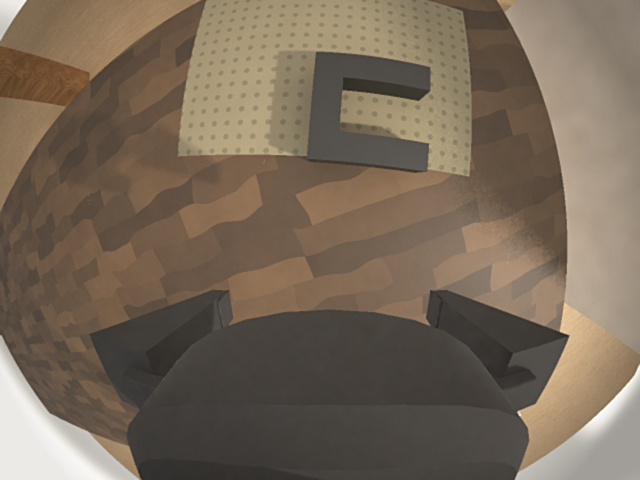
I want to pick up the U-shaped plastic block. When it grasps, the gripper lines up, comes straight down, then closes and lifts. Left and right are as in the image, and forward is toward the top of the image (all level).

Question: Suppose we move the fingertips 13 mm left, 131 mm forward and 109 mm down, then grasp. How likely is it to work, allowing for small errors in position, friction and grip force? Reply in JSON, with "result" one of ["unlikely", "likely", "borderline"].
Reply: {"result": "likely"}

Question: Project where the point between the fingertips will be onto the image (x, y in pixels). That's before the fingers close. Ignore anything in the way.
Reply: [315, 107]
